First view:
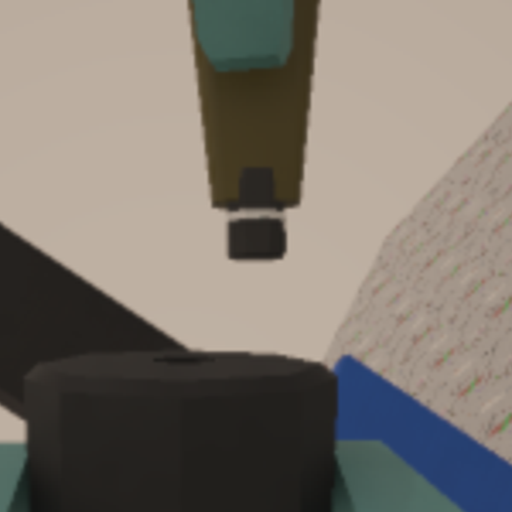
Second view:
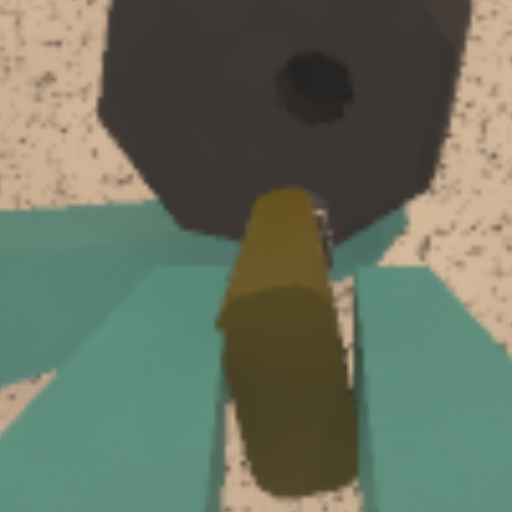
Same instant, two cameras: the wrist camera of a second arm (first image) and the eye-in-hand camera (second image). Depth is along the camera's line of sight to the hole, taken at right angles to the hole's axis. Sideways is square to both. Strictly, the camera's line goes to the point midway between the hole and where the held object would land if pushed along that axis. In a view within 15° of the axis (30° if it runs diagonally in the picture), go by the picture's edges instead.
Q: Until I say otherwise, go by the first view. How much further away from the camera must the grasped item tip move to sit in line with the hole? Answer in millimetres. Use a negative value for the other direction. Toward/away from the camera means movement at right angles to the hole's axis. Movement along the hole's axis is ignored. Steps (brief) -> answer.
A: The first view: tip at [256, 257], hole at [185, 359]
The second view: tip at [291, 221], hole at [314, 89]
Let g be the gap along the axis, d the offset away from the first view's camera, and s the offset to the right in the first view
s ≈ 7.2 mm
In the first view it looks 10.1 mm out along the axis: 0.99 g + 0.1 d = 10.1
In the second view it looks 3.2 mm across the axis (right is positive): 0.79 d + 0.61 s = 3.2
Solving: g = 10.4 mm, d = -1.5 mm
So: +1.5
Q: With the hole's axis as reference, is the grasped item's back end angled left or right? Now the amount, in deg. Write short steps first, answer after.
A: Tip at [256, 257]
10 mm back along its center line: [255, 156]
If it were straight, that would be at [257, 154]
The difference has a component of 1.1 px left
At about 10.18 px/mm, that's 1.1 / 10.18 = 0.1 mm
Its back end leans asin(0.1 / 10) = 1° that way, so its tip points right
So: left, 1°
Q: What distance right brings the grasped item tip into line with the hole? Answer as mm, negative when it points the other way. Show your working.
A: Tip at [256, 257], hole at [185, 359]
Gap along the axis ≈ 10.3 mm
Pushed straight in, it lands at [256, 361]
Its miss has a component of 71.0 px right
Scale that way ≈ 9.9 px/mm
Offset = 71.0 / 9.9 = 7.2 mm
So: -7.2
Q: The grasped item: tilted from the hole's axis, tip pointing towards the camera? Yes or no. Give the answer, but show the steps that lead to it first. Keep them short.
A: If it were straight, the grasped item would be seen about 89° from end-on
It's seen about 99° from end-on
Its back end leans 99 - 89 = 10° away from the camera, so its tip points towards the camera
So: yes
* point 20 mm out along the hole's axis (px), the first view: [184, 158]
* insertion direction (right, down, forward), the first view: [0.00, 0.99, 0.17]
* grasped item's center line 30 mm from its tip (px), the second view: [291, 381]
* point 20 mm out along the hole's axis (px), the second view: [268, 177]
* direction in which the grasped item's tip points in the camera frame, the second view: [-0.02, -0.38, 0.92]
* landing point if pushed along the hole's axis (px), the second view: [313, 173]
